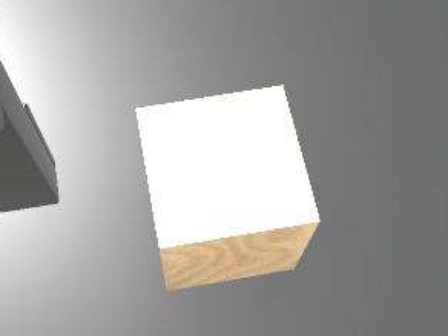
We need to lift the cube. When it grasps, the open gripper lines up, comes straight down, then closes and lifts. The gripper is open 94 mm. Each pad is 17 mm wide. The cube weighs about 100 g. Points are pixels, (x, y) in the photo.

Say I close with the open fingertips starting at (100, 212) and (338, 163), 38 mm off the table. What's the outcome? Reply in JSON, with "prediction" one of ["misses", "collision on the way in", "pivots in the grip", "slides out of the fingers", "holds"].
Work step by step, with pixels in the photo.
Way in: clear.
The fingers overlap it by 17 mm from their tips.
Width at the pads: 55 mm
Once gripped, the pads press on it head-on.
Weight: about 100 g
Center of mass: (220, 194), 1 mm horizontally from the middle of where it's gripped
The pads can hold that.
Answer: {"prediction": "holds"}
